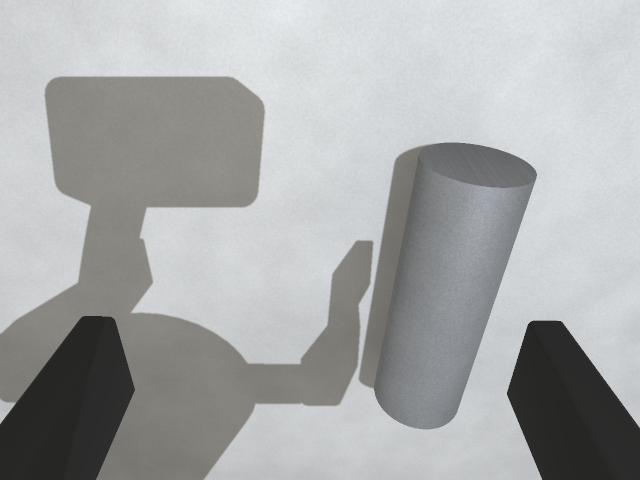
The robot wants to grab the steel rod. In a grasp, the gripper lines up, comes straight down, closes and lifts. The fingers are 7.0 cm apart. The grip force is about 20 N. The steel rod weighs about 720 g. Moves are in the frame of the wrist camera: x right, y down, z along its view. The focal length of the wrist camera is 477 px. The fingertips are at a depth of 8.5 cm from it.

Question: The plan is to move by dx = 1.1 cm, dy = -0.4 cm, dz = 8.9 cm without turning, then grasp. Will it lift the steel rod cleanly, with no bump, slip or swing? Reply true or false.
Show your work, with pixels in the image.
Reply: Open fingertips: (255, 286) and (446, 287)
Their height above the table: 1.1 cm
Way in: a finger hits the steel rod at (466, 310).
Answer: false

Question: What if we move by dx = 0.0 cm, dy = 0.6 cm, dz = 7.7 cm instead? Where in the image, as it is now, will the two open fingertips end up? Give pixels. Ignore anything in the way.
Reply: (217, 320) and (423, 322)

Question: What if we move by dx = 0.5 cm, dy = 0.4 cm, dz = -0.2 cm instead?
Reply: (150, 380) and (551, 384)
